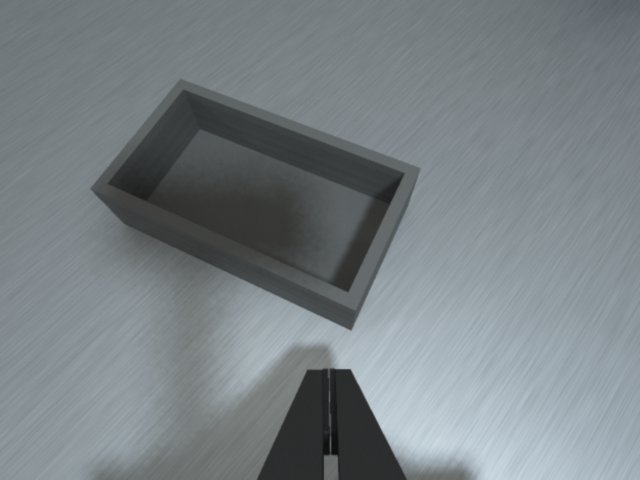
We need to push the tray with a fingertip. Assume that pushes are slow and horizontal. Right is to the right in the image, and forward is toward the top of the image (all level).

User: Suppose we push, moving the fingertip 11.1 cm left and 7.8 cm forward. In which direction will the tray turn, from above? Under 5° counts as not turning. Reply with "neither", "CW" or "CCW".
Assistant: neither

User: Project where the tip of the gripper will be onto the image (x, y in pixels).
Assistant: (17, 153)
